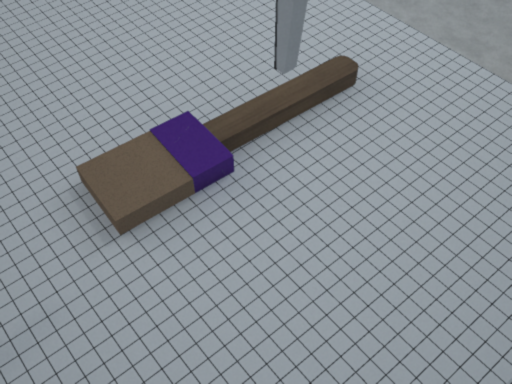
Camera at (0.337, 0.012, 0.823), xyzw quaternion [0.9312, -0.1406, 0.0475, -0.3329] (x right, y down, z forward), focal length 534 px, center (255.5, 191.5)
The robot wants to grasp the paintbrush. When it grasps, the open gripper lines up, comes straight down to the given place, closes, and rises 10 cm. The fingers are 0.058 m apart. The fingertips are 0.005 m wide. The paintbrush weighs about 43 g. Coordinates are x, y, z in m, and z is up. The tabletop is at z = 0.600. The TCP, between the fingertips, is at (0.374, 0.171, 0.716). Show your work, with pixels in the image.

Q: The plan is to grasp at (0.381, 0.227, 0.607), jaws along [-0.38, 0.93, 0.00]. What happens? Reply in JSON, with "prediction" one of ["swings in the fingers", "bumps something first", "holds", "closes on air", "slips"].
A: Open fingertips: (191, 109) and (252, 164)
Their height above the table: 0.007 m
Way in: clear.
The fingers overlap it by 0.005 m from their tips.
Width at the pads: 0.017 m
Once gripped, the pads press on it head-on.
Weight: about 43 g
Center of mass: (212, 139), 0.005 m horizontally from the middle of where it's gripped
The pads can hold that.
Answer: {"prediction": "holds"}
